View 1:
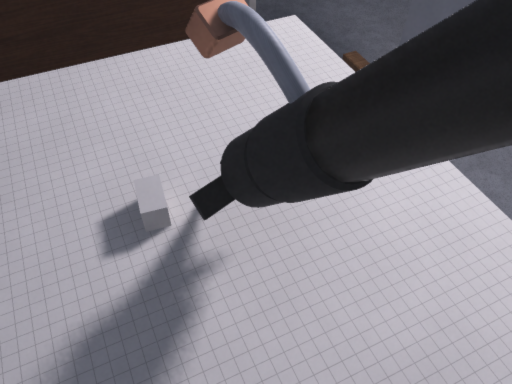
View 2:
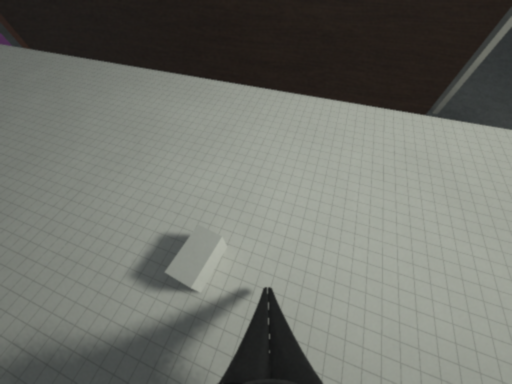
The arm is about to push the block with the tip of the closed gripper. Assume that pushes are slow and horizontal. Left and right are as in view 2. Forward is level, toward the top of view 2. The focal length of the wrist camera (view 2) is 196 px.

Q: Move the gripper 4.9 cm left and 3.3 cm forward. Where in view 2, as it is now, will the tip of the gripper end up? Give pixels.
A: (207, 244)

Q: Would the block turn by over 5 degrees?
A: Yes

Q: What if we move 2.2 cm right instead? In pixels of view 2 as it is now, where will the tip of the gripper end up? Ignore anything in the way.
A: (297, 289)
